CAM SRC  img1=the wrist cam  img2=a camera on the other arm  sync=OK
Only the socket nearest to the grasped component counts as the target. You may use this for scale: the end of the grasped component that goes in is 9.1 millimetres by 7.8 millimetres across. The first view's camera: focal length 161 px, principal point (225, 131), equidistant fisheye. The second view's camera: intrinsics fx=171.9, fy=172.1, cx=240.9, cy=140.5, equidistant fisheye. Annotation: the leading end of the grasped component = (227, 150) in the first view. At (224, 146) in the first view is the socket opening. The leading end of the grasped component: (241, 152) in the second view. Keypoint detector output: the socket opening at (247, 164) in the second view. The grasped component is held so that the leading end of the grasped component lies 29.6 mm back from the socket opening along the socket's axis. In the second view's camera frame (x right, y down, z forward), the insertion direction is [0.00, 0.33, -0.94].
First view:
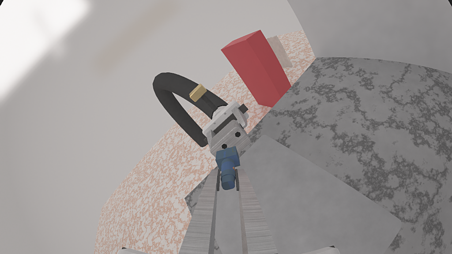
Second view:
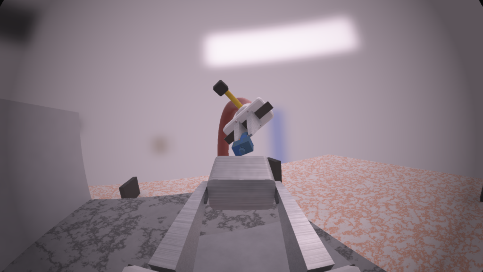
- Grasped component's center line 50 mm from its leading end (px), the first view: (228, 170)
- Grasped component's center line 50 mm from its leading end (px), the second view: (244, 140)
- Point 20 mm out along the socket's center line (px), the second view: (246, 157)
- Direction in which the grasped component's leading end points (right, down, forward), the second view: [-0.08, 0.33, -0.94]
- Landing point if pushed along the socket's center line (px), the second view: (241, 163)
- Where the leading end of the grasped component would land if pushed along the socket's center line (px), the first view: (226, 142)
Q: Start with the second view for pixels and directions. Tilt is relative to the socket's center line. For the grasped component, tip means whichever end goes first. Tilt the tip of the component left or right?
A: Right
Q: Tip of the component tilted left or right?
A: Left
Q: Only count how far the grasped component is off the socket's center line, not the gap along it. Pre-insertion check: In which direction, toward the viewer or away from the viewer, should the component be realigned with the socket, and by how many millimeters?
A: Away from the viewer, 2.5 mm
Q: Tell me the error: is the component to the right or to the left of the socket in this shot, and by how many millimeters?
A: To the left, 6.3 millimeters
